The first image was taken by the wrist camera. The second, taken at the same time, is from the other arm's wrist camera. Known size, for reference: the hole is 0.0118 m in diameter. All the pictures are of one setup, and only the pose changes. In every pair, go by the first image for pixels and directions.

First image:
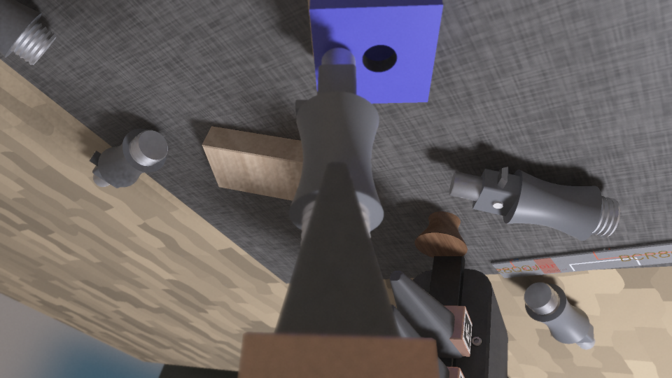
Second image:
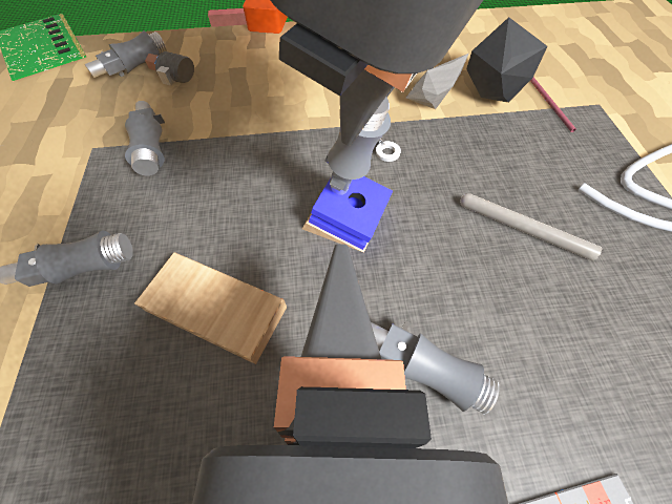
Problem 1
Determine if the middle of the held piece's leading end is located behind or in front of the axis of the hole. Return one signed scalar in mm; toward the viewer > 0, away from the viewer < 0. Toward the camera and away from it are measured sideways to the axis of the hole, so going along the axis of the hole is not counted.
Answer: 1.5

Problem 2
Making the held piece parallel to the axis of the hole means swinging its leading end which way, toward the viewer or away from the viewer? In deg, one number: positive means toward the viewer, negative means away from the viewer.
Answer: -0.9

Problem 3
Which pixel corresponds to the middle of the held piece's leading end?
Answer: (338, 60)

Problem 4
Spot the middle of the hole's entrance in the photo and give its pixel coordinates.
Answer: (379, 59)

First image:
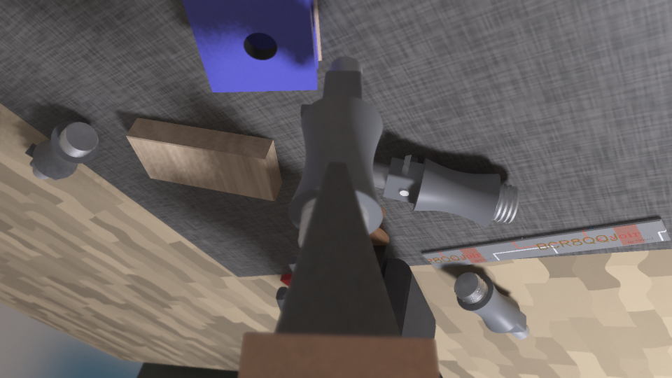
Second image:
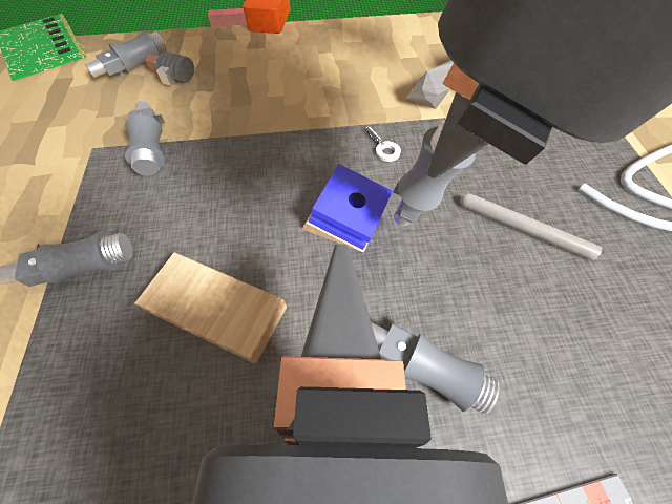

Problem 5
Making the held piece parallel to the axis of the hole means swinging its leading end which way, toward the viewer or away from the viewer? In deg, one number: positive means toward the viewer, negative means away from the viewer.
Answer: 1.7

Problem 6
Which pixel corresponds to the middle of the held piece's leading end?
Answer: (345, 69)

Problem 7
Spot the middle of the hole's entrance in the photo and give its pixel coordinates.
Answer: (260, 46)

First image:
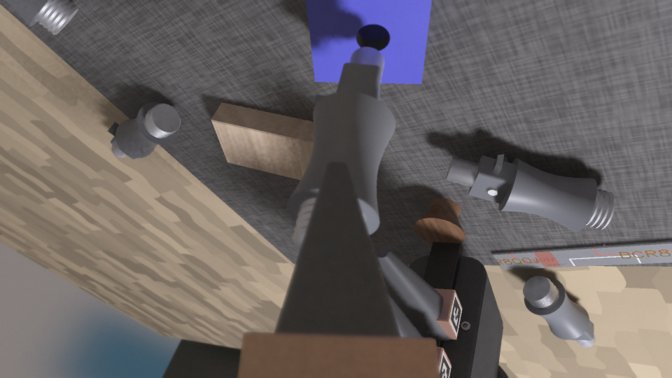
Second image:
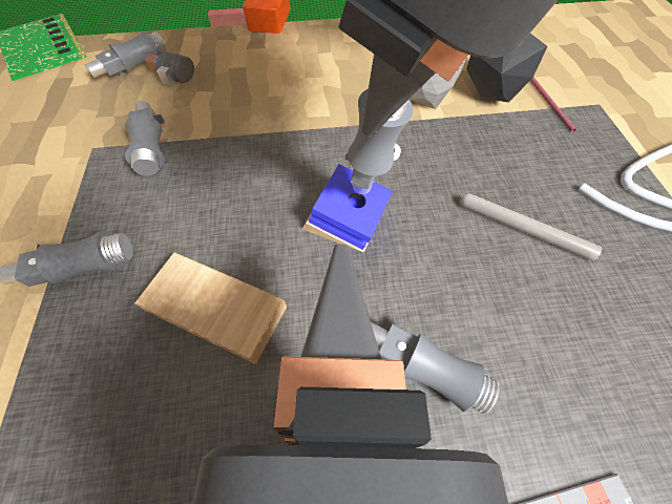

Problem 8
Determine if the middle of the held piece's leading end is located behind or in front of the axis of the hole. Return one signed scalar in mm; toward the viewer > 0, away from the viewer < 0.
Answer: 1.1

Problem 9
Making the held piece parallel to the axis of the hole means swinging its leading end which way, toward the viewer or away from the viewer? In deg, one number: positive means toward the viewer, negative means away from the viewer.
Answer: -1.4

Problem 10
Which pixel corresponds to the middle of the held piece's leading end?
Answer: (367, 59)

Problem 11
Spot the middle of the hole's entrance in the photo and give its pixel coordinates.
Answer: (373, 38)

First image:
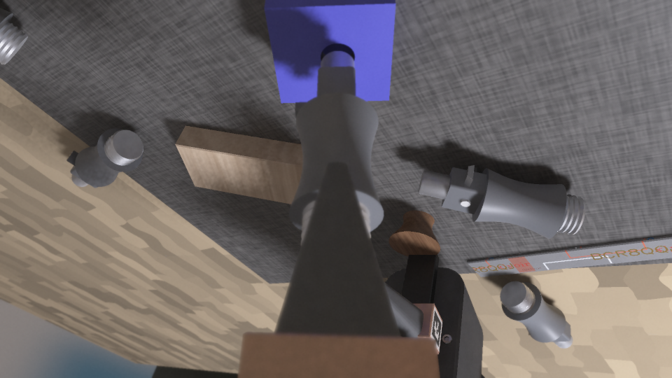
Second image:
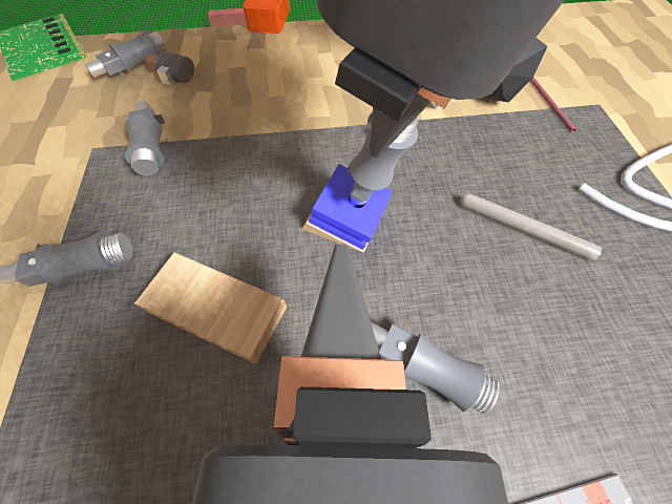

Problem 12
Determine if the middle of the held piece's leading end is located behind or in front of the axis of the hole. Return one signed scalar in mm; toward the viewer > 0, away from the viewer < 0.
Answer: 0.0

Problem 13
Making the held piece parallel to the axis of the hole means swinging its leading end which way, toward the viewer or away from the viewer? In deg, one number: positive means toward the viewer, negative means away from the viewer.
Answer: 0.0

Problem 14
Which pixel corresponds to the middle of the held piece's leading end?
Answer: (337, 63)

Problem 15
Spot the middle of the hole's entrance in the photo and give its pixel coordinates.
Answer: (337, 57)

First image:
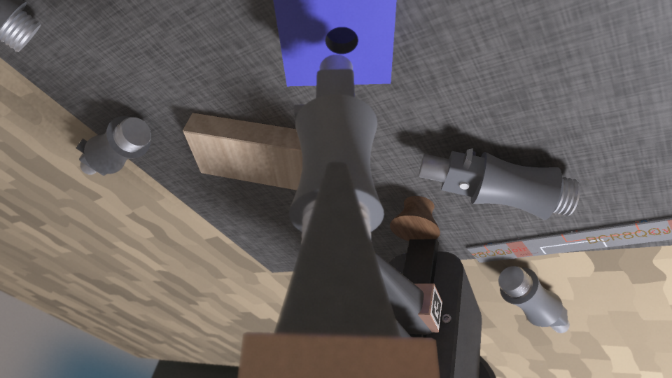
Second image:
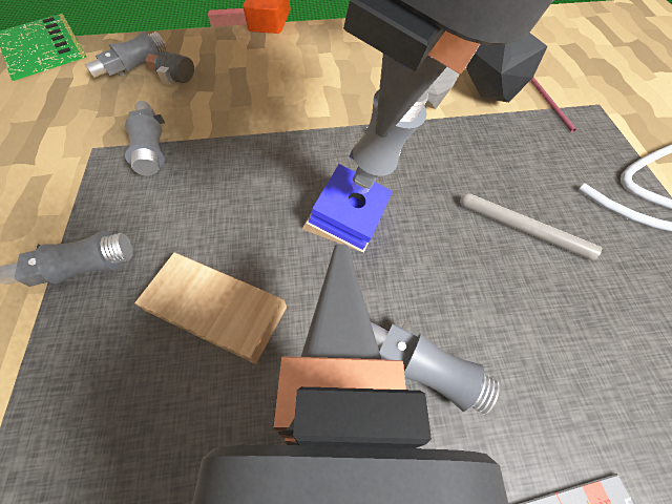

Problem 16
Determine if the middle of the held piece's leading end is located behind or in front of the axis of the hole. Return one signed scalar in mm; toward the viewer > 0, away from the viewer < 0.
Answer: 0.0

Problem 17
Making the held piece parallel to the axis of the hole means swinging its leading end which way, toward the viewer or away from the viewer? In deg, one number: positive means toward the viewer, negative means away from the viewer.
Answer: 1.4

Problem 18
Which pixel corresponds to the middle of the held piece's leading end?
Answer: (336, 67)

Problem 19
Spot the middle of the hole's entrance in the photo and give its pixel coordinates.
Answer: (341, 40)
